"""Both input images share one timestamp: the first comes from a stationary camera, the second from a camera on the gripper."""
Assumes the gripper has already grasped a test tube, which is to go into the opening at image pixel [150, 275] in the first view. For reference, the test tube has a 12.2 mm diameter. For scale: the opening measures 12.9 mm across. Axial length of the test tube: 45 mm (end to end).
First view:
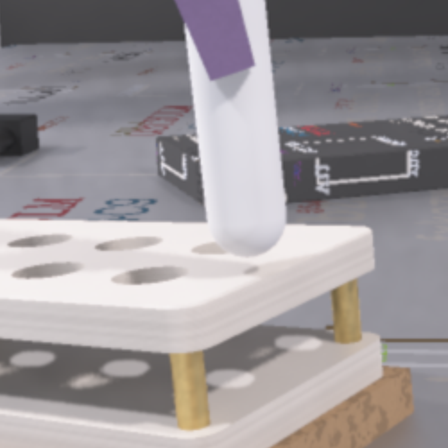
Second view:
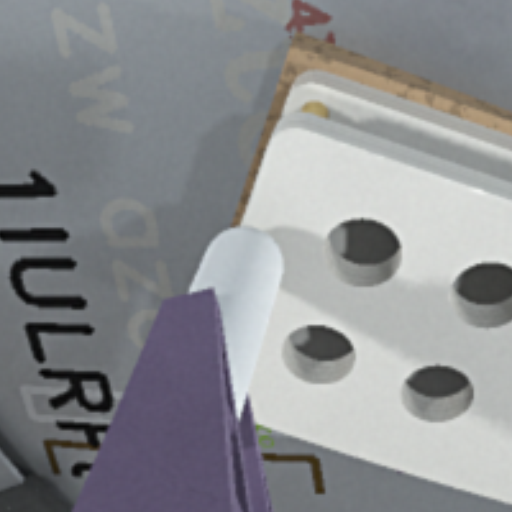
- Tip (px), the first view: (251, 255)
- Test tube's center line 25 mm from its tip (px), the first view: (233, 94)
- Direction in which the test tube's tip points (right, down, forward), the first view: [0.10, 0.97, 0.23]
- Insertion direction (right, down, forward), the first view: [0.09, 0.97, 0.23]
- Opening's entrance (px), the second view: (362, 253)
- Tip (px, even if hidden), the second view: (250, 246)
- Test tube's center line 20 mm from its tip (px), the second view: (225, 315)
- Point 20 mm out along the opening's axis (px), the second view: (350, 324)
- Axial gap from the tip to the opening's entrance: 2.9 mm
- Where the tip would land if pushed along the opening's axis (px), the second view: (253, 237)
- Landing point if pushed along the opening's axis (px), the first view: (252, 274)

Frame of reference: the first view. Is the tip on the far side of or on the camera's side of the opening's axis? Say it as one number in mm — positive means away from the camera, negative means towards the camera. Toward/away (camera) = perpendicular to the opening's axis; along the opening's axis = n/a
-7.3

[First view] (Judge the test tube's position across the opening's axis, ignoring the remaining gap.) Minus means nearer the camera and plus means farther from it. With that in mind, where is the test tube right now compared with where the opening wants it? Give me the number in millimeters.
-7.3 mm

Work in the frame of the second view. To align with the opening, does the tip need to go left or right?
Right

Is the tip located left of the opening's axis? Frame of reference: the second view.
Yes
